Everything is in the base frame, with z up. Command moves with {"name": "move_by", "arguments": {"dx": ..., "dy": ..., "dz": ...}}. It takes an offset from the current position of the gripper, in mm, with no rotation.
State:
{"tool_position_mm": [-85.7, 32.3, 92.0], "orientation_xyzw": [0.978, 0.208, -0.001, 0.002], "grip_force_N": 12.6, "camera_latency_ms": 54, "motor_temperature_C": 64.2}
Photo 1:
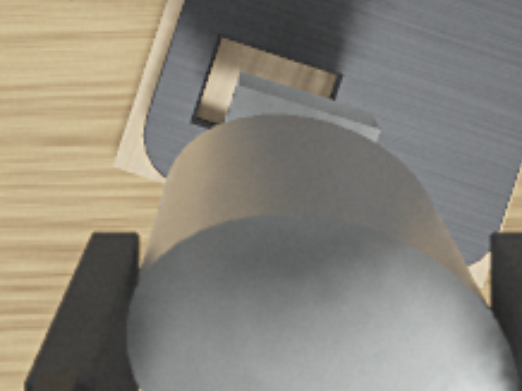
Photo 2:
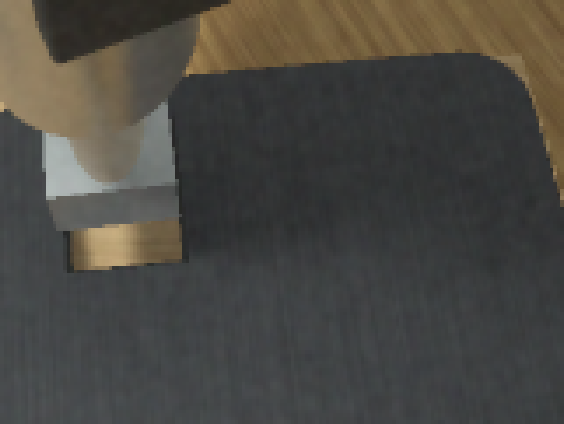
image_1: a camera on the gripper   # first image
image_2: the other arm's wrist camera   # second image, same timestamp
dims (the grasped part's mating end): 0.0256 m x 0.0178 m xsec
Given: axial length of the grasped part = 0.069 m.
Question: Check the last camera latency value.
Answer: 54 ms
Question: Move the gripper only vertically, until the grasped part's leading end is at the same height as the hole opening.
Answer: {"name": "move_by", "arguments": {"dx": 0.0, "dy": 0.0, "dz": -19.9}}
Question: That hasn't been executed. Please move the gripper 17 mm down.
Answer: {"name": "move_by", "arguments": {"dx": 0.0, "dy": 0.0, "dz": -17.0}}
